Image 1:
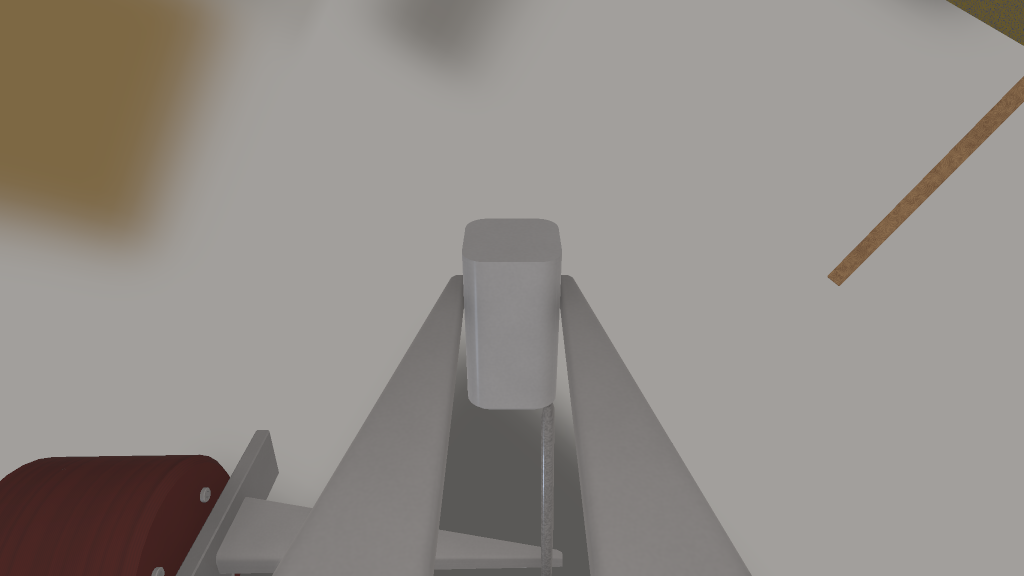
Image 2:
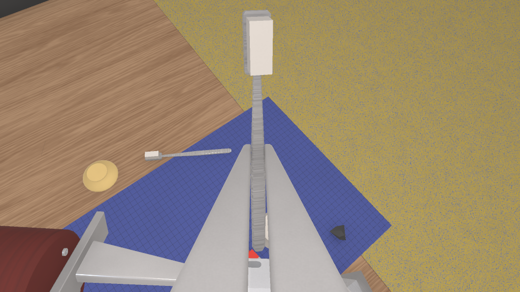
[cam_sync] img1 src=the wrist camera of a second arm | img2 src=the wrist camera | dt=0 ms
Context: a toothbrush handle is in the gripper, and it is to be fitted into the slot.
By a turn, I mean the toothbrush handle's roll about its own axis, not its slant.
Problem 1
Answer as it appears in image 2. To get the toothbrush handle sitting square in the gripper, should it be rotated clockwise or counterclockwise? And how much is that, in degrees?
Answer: 9° clockwise
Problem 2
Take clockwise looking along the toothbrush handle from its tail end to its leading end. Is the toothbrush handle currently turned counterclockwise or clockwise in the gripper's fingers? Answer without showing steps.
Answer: counterclockwise
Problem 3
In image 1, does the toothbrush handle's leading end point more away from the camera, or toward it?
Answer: toward
